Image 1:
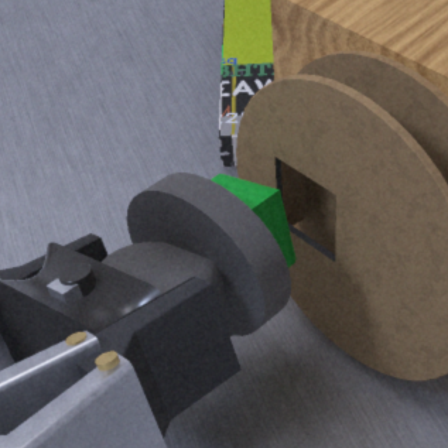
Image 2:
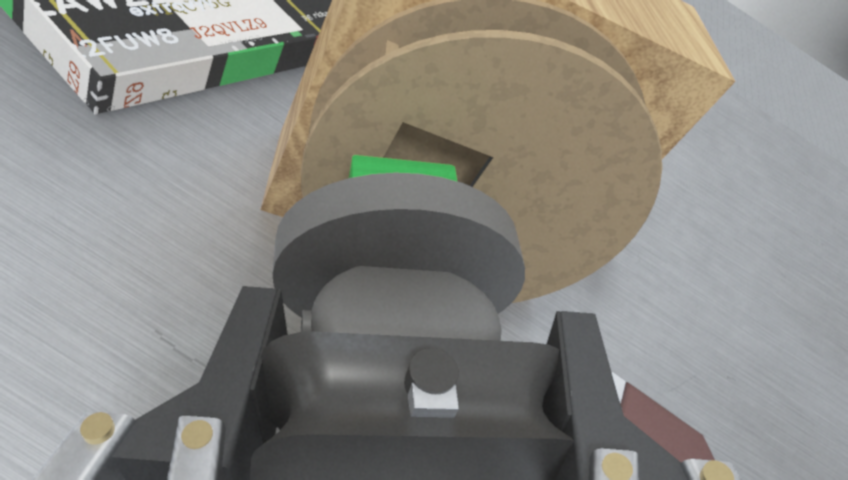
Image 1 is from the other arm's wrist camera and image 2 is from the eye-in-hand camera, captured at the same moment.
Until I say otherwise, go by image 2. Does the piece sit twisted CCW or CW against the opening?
It sits twisted 13° CCW.
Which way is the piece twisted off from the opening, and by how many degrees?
Counterclockwise, 13°
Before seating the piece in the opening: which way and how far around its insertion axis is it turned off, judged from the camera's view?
counterclockwise 13°
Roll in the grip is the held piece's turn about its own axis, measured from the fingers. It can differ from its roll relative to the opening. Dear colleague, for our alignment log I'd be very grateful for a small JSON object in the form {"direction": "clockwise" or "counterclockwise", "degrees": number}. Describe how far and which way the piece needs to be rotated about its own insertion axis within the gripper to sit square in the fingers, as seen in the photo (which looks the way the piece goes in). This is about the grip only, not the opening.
{"direction": "counterclockwise", "degrees": 9}
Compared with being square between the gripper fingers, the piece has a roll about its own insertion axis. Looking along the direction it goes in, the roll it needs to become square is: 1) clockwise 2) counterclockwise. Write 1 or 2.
2
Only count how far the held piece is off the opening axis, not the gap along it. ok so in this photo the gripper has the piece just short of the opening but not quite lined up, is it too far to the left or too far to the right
too far to the left
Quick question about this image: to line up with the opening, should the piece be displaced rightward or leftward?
It should be displaced rightward.
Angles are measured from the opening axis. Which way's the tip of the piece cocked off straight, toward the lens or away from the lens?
Toward
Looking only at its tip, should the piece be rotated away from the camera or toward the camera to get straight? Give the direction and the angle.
Away from the camera, 2°
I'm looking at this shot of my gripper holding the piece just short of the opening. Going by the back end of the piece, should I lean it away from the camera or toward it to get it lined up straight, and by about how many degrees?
Toward the camera, 2°
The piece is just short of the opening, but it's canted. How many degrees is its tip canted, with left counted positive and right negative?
+5°
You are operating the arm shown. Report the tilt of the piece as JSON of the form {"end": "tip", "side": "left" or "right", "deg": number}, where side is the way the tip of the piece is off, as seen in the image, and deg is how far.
{"end": "tip", "side": "left", "deg": 5}
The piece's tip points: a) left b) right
a
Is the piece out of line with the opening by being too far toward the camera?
Yes
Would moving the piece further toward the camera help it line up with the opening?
No
